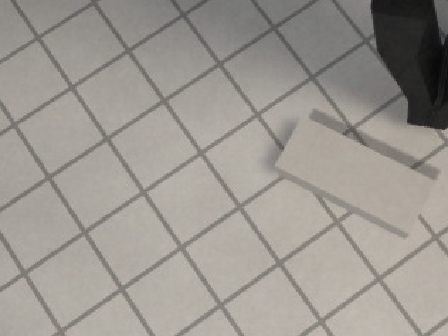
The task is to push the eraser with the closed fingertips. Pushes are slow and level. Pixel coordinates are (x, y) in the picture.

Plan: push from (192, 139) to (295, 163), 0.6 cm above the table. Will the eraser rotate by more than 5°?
No
